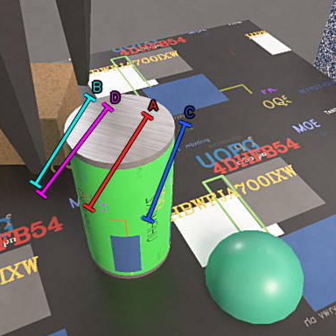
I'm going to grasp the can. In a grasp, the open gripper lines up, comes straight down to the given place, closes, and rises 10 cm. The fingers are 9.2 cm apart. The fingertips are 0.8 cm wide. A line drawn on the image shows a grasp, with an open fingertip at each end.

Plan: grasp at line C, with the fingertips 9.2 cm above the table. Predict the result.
It slips out as the fingers close.
